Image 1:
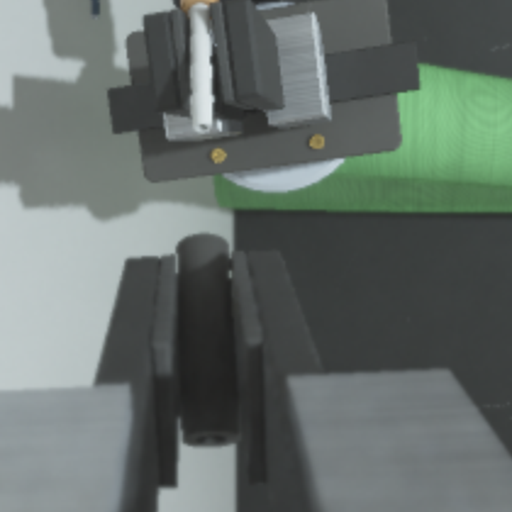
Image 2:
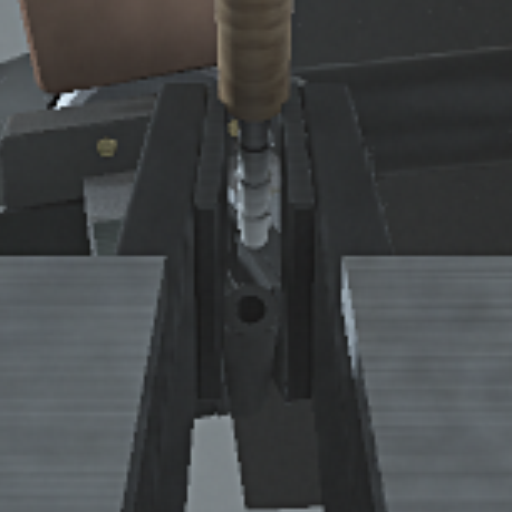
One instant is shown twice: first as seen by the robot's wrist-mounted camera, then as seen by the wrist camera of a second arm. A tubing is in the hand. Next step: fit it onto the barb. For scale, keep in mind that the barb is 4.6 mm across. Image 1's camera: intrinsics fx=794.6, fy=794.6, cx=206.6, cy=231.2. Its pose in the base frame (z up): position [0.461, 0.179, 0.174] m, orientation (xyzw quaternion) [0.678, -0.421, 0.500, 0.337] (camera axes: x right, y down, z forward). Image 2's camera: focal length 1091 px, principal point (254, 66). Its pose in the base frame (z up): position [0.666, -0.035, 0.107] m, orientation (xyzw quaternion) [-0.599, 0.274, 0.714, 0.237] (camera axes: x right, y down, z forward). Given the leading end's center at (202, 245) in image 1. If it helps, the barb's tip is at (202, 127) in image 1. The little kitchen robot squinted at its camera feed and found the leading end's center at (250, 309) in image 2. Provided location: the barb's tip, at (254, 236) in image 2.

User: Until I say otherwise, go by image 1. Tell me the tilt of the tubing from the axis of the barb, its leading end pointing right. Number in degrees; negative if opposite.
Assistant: -1.4
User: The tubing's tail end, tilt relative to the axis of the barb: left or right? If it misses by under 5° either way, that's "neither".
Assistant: neither
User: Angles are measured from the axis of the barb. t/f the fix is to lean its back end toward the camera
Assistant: false
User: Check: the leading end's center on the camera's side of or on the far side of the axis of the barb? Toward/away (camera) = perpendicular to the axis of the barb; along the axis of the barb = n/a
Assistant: camera's side
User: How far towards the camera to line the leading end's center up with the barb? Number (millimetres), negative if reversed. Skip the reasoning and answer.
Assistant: -4.6
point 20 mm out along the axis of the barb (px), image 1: (204, 218)
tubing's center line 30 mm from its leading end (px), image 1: (210, 411)
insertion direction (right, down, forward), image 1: [-0.02, -0.90, 0.43]
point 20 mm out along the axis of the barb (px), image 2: (254, 309)
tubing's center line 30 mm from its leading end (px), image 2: (244, 383)
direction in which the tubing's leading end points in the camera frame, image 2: [0.04, -0.62, -0.78]
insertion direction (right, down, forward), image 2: [0.00, -0.67, -0.74]
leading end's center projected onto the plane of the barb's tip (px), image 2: (249, 209)
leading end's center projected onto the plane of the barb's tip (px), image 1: (199, 114)
